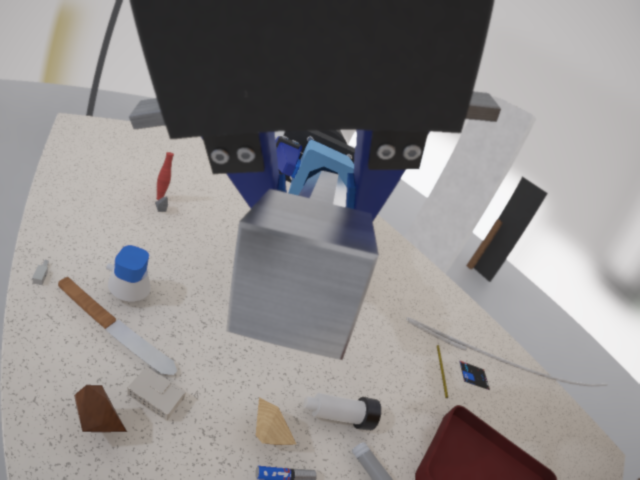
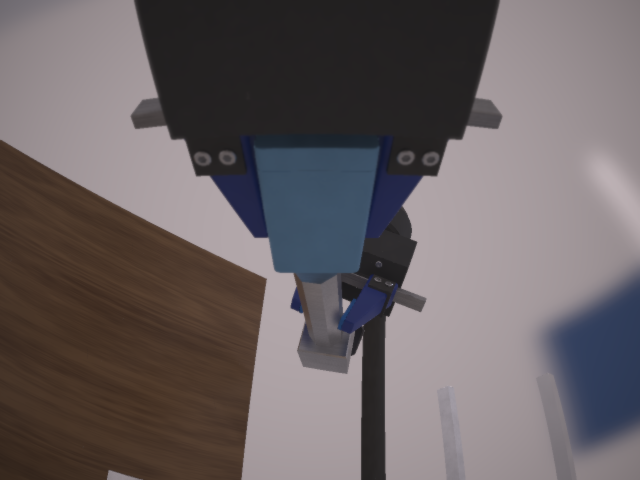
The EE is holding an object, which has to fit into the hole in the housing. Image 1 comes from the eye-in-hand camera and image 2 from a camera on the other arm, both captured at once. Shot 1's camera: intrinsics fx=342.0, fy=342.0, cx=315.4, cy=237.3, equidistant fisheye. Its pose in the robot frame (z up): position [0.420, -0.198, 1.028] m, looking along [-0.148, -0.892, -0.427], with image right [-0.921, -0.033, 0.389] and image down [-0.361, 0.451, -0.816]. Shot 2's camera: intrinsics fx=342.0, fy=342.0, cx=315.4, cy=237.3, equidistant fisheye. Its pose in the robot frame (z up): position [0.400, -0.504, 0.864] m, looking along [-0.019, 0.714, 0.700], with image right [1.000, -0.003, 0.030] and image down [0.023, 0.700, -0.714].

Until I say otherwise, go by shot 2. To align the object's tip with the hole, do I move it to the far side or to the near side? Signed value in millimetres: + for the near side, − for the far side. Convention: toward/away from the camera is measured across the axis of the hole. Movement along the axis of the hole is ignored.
1.8

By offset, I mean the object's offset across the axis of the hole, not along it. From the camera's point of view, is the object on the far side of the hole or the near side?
The far side

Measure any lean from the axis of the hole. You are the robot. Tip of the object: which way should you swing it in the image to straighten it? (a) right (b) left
a

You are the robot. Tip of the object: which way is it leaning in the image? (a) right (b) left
b

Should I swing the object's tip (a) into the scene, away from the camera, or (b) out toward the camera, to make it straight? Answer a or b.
b

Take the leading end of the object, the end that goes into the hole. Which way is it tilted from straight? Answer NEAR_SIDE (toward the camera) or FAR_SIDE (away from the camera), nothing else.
FAR_SIDE

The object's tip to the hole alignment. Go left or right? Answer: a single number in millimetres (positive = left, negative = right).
-0.1
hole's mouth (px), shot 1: (323, 185)
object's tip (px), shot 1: (325, 191)
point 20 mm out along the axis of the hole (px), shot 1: (323, 193)
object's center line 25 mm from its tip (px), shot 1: (321, 204)
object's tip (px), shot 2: (316, 264)
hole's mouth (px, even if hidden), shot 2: (316, 239)
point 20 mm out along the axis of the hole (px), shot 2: (316, 264)
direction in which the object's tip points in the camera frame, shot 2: [-0.09, -0.66, -0.75]
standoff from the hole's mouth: 22.3 mm
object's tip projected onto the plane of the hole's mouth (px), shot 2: (316, 235)
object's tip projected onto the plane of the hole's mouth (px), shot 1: (324, 183)
